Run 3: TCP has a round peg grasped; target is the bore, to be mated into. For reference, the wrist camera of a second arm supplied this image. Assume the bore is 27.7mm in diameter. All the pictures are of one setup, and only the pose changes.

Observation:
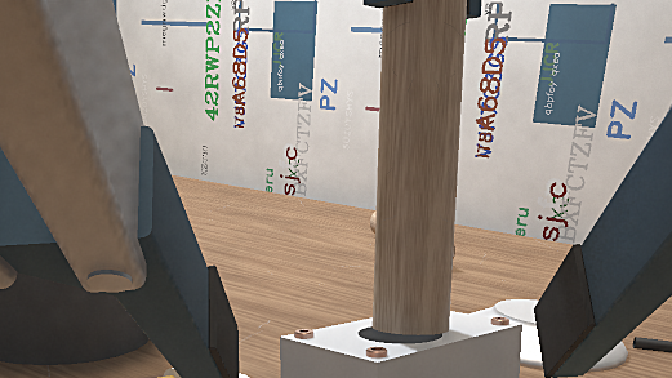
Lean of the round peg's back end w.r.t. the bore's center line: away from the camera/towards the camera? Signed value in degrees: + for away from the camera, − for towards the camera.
2.9
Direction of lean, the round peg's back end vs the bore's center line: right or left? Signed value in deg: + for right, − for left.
1.1
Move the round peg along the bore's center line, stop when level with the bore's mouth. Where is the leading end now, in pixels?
(410, 330)
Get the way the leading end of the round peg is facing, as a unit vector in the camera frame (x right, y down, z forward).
[-0.03, 0.98, 0.20]
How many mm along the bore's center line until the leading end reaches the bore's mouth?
0.8 mm

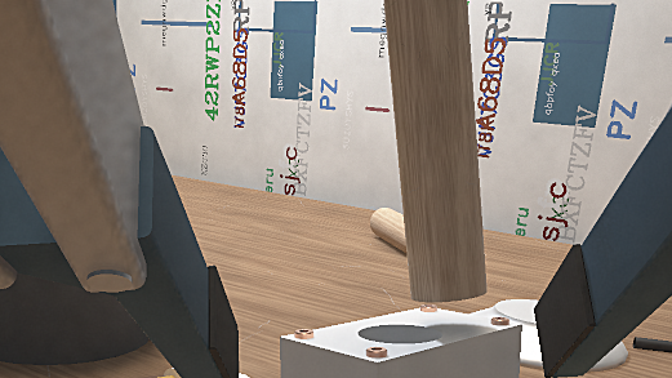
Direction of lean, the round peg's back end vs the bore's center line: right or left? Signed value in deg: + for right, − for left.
-6.5
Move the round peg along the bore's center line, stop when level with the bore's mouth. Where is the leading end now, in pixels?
(447, 327)
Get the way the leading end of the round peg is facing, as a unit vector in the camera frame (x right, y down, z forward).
[0.11, 0.96, 0.24]
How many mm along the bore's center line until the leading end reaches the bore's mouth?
11.2 mm

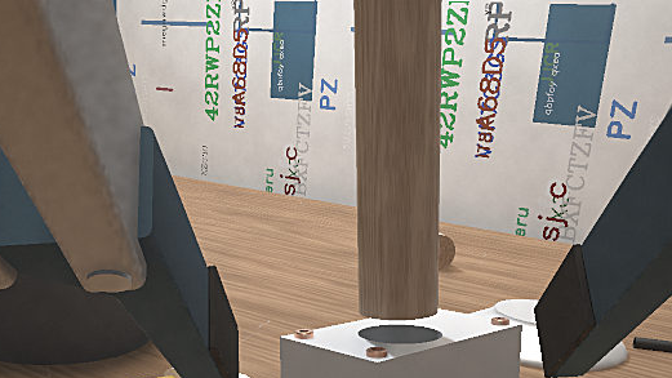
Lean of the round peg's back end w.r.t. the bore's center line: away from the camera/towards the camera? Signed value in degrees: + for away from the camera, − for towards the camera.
-1.5
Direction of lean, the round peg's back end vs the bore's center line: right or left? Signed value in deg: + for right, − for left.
-1.2
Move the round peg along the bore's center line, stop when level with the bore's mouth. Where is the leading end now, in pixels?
(397, 335)
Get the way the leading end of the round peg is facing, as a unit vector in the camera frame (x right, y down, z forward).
[0.02, 0.96, 0.27]
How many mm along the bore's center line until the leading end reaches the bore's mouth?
7.9 mm

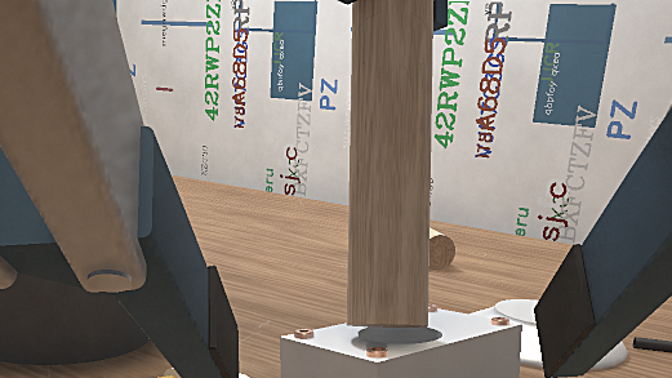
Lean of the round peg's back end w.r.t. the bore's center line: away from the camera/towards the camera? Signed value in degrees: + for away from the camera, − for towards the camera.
14.8
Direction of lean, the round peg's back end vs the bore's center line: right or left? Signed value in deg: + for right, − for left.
0.0
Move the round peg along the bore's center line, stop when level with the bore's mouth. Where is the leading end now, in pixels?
(386, 340)
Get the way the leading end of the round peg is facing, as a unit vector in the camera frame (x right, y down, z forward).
[-0.02, 1.00, -0.01]
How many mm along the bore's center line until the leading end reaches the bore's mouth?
4.7 mm

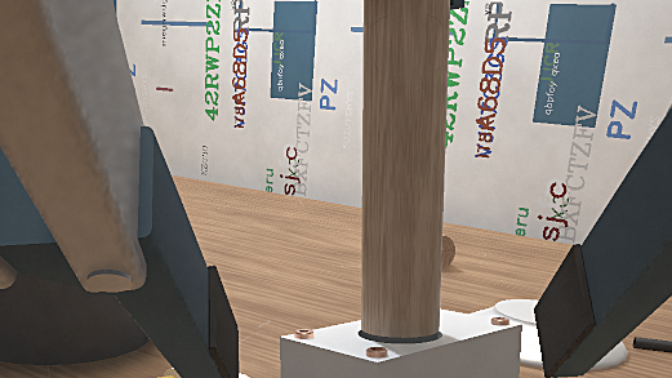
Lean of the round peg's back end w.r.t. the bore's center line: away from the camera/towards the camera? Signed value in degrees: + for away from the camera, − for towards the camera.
0.0
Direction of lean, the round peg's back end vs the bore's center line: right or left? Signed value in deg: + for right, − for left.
0.0
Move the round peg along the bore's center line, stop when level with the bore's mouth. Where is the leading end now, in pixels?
(399, 333)
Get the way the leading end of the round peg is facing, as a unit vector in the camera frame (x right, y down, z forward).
[0.00, 0.97, 0.25]
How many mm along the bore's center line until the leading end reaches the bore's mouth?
1.7 mm

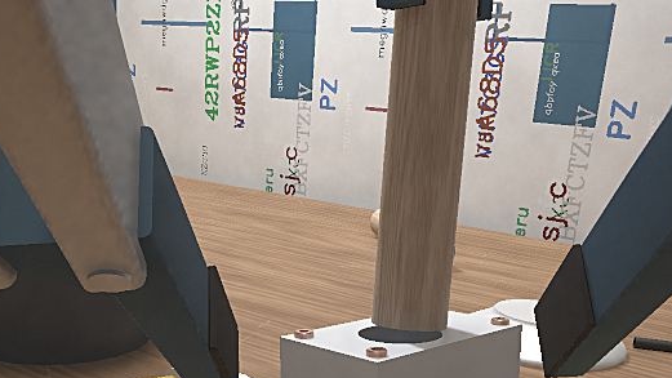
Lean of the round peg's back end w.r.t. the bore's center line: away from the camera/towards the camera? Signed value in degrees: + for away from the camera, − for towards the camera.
3.8
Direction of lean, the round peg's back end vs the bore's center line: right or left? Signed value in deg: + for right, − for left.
3.5
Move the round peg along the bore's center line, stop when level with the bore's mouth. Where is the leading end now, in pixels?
(408, 328)
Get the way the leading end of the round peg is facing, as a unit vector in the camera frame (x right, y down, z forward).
[-0.07, 0.98, 0.18]
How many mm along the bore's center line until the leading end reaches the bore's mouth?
1.3 mm
